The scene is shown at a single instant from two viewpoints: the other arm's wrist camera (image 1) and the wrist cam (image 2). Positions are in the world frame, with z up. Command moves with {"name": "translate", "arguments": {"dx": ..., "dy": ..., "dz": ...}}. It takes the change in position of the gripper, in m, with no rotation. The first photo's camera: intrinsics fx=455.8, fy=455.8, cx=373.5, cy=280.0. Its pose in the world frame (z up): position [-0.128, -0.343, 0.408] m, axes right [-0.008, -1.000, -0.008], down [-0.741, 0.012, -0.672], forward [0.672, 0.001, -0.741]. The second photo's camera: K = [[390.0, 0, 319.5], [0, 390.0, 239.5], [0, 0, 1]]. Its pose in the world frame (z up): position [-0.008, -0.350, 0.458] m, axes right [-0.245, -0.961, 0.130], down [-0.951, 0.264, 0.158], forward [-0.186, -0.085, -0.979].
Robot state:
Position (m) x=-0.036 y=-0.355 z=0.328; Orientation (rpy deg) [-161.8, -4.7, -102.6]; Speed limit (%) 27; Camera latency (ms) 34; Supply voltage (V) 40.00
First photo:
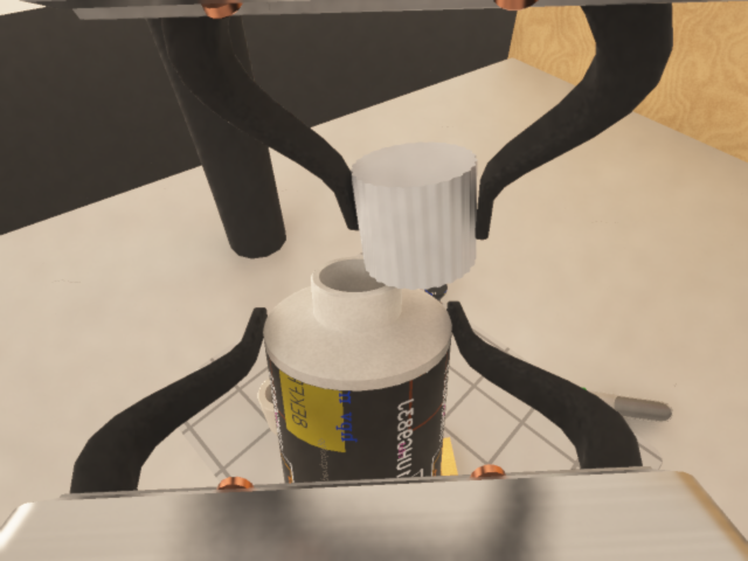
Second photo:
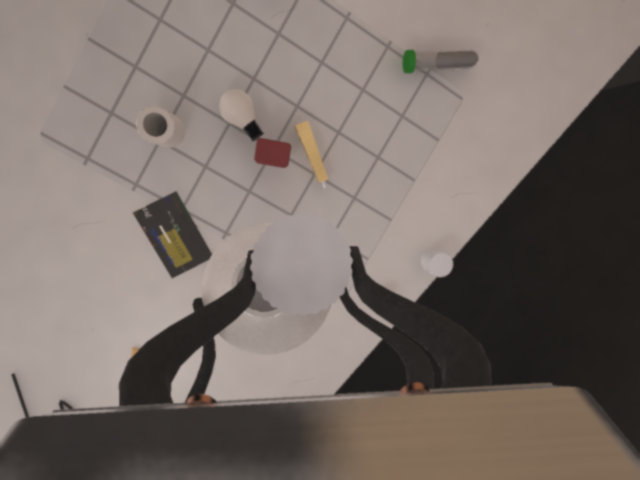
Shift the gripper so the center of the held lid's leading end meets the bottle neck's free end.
{"name": "translate", "arguments": {"dx": -0.004, "dy": 0.017, "dz": -0.002}}
